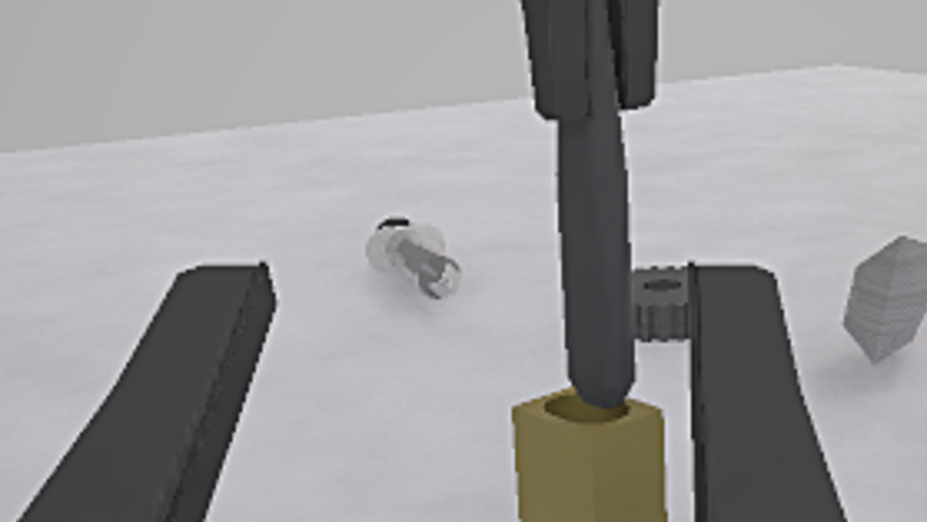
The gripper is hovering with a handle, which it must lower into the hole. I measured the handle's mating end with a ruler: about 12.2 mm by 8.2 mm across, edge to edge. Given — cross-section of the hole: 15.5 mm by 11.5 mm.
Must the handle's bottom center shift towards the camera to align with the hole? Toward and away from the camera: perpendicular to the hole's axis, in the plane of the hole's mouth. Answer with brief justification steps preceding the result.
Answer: Bottom at (602, 401), hole at (586, 408)
Gap along the axis ≈ 2.2 mm
Pushed straight in, it lands at (603, 413)
Its miss has a component of 6.7 px towards the camera
Scale that way ≈ 2.22 px/mm
Offset = 6.7 / 2.22 = 3.0 mm
=> No

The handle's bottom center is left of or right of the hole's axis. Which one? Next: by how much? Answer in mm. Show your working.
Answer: Bottom at (602, 401), hole at (586, 408)
Gap along the axis ≈ 2.2 mm
Pushed straight in, it lands at (603, 413)
Its miss has a component of 16.4 px right
Scale that way ≈ 6.19 px/mm
Offset = 16.4 / 6.19 = 2.6 mm
=> 2.6 mm right
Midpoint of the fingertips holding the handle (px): (598, 113)
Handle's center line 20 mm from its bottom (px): (596, 280)
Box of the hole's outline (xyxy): [543, 392, 630, 424]
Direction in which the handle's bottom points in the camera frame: [0.04, 0.96, 0.27]
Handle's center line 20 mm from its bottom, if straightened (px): (596, 280)
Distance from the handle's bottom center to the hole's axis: 4.0 mm
